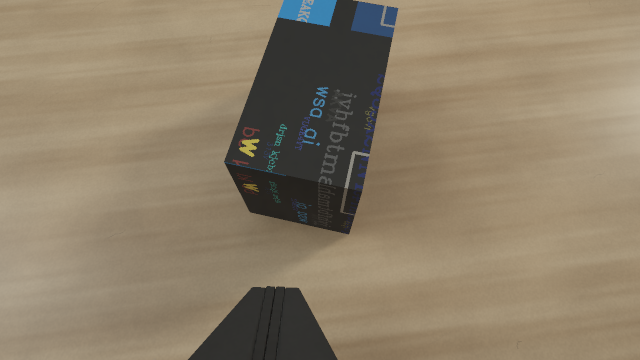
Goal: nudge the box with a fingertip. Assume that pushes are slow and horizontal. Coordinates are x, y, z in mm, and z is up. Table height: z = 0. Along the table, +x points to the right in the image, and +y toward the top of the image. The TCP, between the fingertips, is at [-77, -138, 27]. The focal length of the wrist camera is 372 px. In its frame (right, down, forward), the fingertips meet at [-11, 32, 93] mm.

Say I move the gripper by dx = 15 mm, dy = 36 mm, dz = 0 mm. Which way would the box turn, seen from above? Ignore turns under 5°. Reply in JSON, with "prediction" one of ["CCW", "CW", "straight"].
{"prediction": "CCW"}

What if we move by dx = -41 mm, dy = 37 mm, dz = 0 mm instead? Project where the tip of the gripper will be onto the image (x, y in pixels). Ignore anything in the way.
[140, 172]

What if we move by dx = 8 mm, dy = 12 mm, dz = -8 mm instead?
[309, 263]
